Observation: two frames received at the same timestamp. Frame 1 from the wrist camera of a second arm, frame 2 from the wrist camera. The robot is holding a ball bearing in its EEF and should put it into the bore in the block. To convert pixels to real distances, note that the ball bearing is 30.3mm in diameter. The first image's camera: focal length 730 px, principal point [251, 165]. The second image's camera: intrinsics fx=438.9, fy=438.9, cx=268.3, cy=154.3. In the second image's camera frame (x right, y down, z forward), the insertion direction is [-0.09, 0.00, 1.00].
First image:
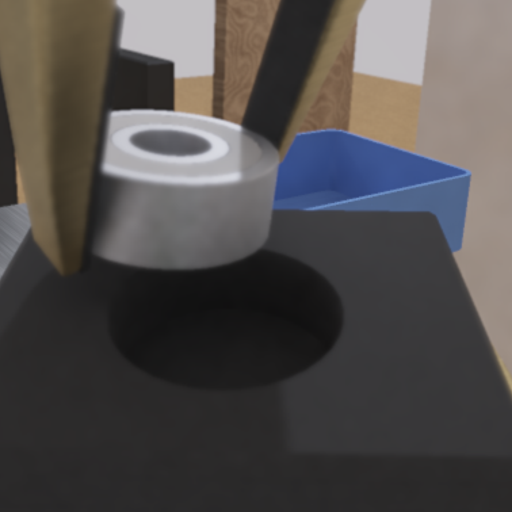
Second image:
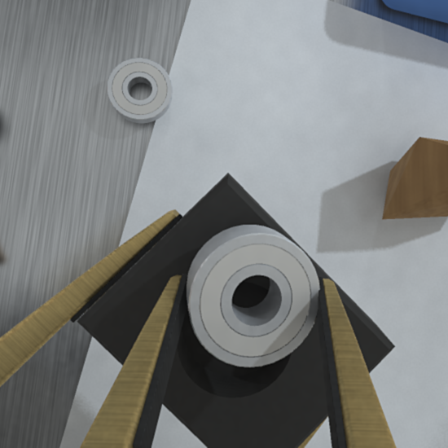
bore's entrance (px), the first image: [226, 307]
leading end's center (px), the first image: [164, 217]
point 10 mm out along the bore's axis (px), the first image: [225, 241]
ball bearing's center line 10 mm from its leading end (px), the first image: [170, 152]
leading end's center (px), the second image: [247, 284]
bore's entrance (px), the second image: [235, 339]
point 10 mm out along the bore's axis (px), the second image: [236, 356]
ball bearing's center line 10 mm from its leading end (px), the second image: [255, 298]
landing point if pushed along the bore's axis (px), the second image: [246, 278]
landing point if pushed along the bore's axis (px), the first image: [165, 252]
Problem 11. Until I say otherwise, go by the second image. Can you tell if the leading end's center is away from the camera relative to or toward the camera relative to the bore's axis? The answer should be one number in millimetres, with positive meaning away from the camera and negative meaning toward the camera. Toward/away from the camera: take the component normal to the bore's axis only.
-16
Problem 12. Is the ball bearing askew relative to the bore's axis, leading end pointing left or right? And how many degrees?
left, 8.2 degrees
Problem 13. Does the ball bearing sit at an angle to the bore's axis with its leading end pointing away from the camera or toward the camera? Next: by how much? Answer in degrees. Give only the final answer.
toward, 1.5 degrees
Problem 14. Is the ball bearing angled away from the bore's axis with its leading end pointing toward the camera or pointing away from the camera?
toward
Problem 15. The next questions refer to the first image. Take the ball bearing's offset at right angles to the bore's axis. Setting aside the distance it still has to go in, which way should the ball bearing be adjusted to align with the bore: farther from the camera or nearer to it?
Nearer
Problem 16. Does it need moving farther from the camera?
No.
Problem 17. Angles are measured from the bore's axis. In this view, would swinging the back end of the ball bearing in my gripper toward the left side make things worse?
No
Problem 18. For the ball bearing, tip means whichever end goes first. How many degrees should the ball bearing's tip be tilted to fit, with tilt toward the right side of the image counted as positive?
7.0°
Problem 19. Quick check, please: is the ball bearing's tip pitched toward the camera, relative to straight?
Yes
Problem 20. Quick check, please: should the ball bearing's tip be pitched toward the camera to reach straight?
No
